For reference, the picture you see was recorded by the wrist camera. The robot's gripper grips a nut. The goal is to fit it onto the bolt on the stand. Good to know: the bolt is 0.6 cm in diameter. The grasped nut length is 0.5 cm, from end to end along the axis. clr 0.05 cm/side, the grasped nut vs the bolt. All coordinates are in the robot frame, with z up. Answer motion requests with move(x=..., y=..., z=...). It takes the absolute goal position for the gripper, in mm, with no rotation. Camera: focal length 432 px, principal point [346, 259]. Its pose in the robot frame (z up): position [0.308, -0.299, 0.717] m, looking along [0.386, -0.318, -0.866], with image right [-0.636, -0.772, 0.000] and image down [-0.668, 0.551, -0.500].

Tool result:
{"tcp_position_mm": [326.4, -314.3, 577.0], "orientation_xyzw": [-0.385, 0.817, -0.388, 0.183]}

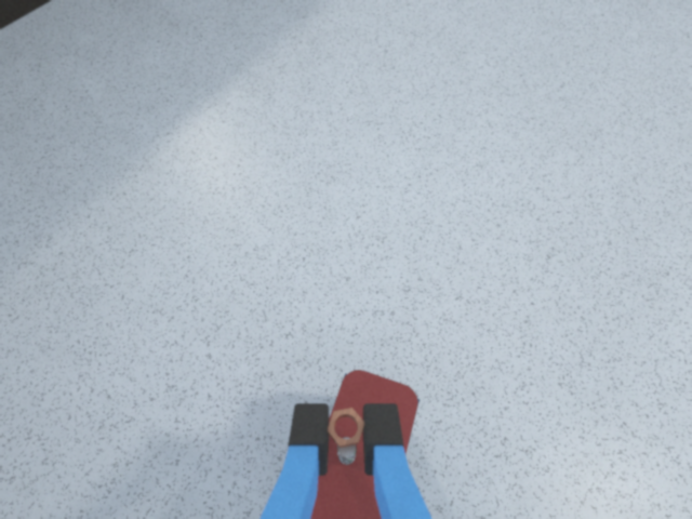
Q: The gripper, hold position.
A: move(x=326.4, y=-314.3, z=577.0)
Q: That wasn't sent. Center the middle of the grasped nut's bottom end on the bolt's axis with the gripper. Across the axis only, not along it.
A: move(x=322.6, y=-311.6, z=577.0)
